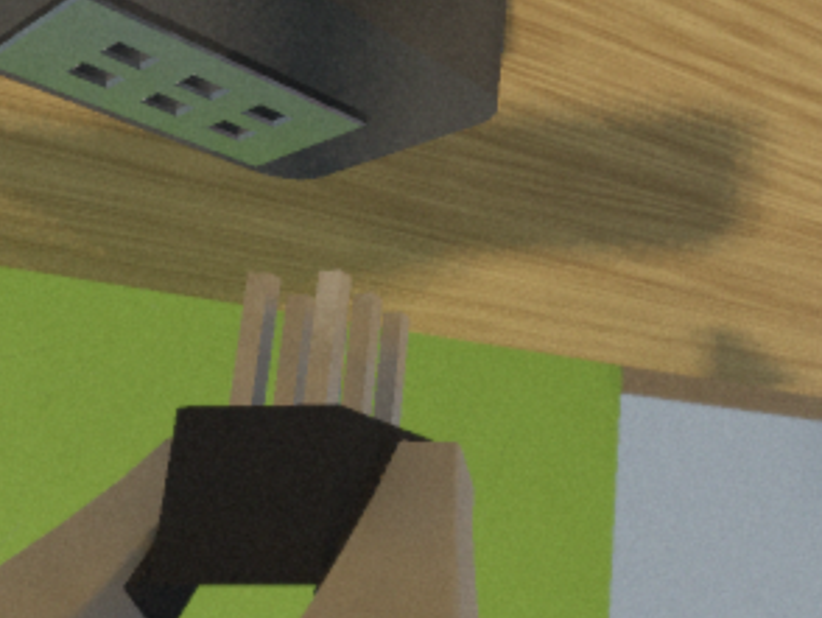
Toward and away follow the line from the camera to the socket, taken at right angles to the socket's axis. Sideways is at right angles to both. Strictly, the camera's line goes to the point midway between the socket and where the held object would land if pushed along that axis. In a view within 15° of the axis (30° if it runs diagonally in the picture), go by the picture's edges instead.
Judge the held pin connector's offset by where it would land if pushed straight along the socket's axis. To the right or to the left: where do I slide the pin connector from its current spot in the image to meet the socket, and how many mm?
To the left, 18.9 mm
